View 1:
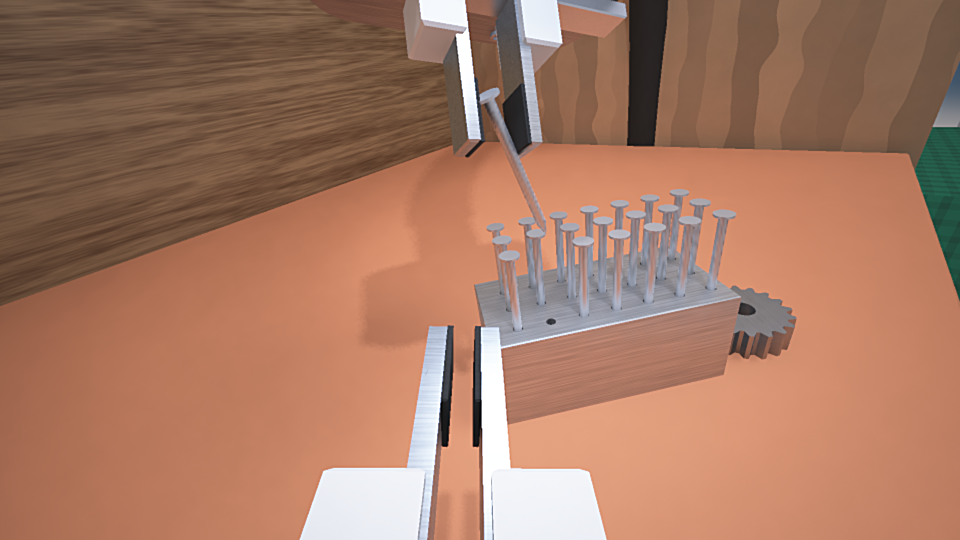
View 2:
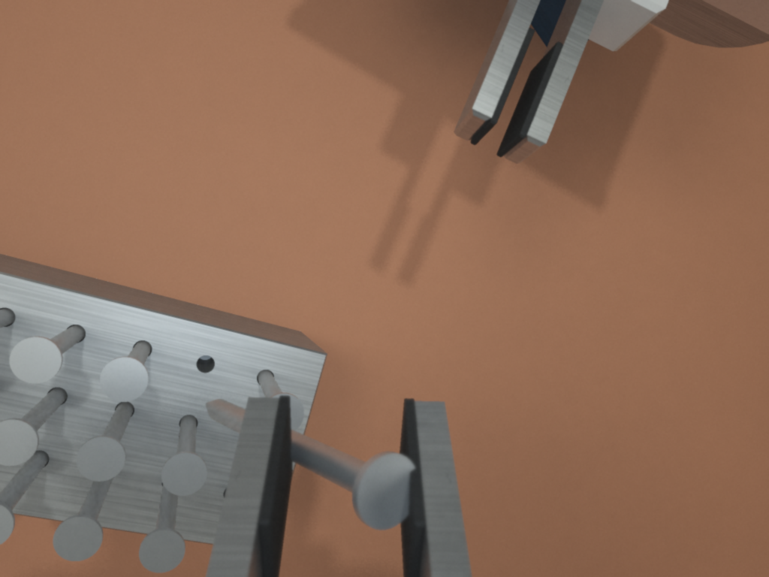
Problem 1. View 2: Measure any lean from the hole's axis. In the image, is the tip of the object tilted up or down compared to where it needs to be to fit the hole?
down
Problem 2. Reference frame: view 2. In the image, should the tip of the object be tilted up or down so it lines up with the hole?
up
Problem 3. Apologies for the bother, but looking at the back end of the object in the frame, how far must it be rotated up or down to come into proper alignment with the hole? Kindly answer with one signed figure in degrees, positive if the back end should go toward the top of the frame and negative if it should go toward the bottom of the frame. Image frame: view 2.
-2°
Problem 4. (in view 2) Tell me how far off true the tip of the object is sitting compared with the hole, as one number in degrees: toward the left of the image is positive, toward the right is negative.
20°
